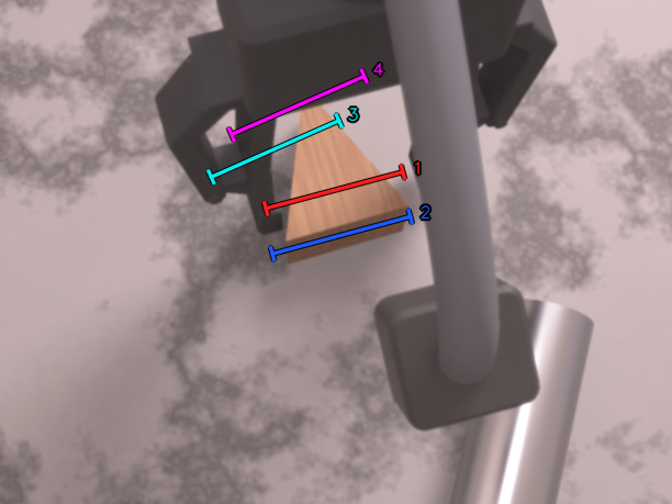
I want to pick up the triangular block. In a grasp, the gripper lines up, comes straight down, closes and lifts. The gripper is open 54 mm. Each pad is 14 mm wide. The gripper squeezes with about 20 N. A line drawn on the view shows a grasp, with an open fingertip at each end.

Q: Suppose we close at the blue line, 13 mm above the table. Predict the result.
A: It's held firmly, and lifts cleanly.
